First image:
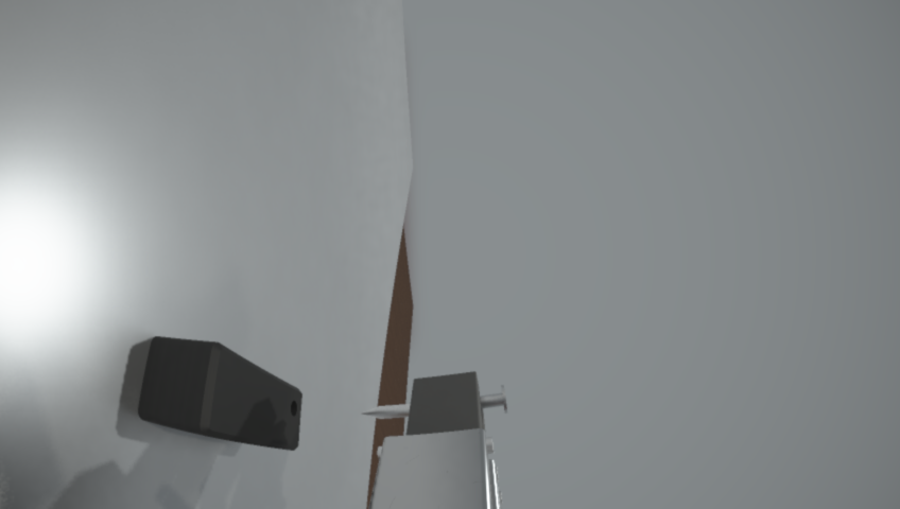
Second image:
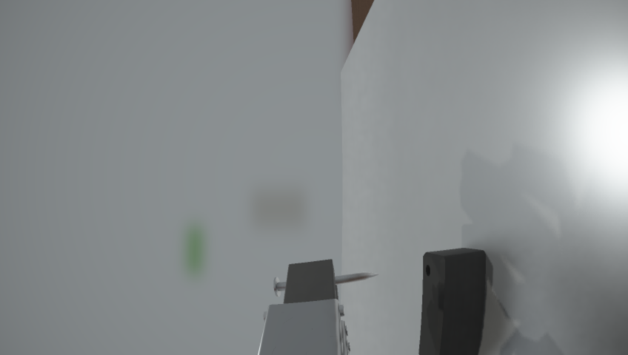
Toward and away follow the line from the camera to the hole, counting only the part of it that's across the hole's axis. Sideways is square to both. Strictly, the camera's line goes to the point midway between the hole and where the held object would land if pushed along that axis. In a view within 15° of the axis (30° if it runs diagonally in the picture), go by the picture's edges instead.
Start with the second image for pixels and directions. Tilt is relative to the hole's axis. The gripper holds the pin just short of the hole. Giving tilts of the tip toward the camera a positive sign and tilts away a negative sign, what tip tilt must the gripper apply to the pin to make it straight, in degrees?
-6°
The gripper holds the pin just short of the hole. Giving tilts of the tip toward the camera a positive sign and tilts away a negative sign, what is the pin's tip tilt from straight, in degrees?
+6°
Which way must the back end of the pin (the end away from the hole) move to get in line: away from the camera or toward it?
Toward it
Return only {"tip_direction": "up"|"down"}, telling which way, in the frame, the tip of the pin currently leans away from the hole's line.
{"tip_direction": "up"}
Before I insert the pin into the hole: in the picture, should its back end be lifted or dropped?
Lifted
